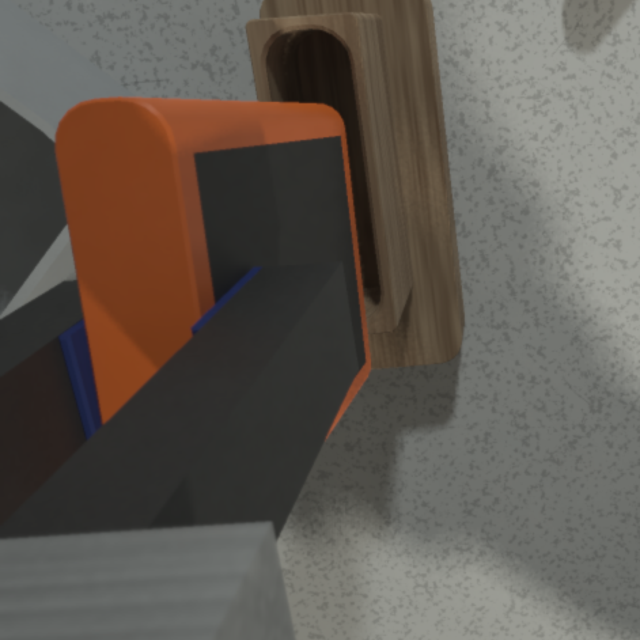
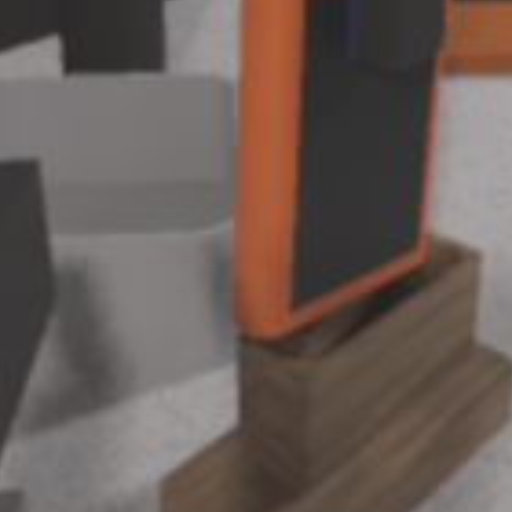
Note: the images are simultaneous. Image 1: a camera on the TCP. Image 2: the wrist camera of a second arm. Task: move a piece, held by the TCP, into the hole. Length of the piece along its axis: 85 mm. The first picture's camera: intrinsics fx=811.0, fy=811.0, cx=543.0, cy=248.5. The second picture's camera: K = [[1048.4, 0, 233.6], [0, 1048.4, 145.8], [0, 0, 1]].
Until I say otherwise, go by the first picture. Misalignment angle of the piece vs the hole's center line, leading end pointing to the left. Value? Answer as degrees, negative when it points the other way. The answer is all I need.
-2

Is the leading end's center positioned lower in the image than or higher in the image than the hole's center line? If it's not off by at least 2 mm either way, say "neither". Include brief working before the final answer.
Leading end at [326, 250], hole at [324, 185]
Gap along the axis ≈ 7.8 mm
Pushed straight in, it lands at [334, 241]
Its miss has a component of 56.4 px toward the bottom of the picture
Scale that way ≈ 4.15 px/mm
Offset = 56.4 / 4.15 = 13.6 mm
Answer: lower

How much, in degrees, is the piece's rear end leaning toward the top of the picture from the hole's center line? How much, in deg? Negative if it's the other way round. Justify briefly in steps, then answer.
Leading end at [326, 250]
50 mm back along its center line: [247, 300]
If it were straight, that would be at [263, 329]
The difference has a component of 29.2 px toward the top of the picture
At about 5.61 px/mm, that's 29.2 / 5.61 = 5.2 mm
Its rear end leans asin(5.2 / 50) = 6° that way, so its leading end points toward the bottom of the picture
Answer: +6

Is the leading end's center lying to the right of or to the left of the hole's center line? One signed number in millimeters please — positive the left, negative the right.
-1.2

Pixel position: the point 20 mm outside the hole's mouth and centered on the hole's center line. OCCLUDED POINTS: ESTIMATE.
[303, 203]

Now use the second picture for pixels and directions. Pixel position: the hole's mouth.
[366, 291]

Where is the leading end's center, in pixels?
[334, 287]

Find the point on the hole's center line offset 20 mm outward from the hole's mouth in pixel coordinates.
[368, 225]

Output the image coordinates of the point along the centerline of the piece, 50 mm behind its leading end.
[346, 99]

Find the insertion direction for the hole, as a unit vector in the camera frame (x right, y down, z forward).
[0.03, 0.90, 0.43]

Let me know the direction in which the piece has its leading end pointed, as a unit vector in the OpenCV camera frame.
[-0.02, 0.94, 0.34]

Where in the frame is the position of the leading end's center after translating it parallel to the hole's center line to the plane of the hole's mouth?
[333, 313]

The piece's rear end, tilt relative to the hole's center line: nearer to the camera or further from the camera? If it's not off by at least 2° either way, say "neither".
further

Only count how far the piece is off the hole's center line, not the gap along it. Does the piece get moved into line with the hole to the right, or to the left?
right

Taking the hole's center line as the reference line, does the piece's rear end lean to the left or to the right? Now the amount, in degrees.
right, 2°

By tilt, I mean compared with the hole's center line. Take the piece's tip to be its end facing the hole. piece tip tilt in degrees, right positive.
-2
